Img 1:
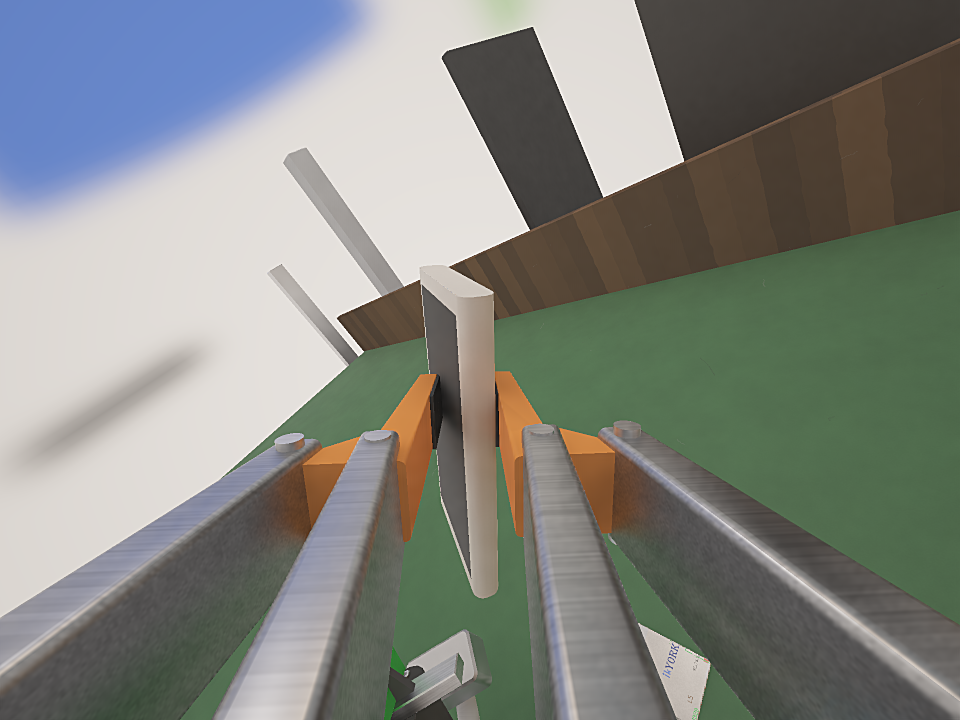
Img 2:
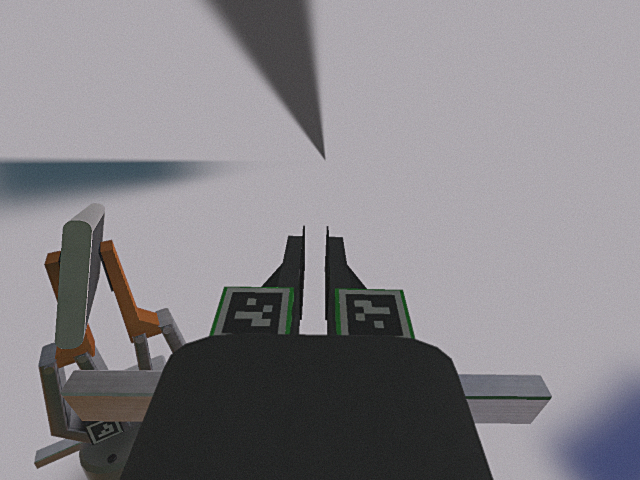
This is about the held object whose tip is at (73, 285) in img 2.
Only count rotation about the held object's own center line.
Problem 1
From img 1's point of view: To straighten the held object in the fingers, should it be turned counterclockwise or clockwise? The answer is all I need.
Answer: clockwise
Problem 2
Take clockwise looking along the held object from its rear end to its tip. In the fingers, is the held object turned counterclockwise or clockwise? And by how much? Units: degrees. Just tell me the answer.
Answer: counterclockwise, 18 degrees
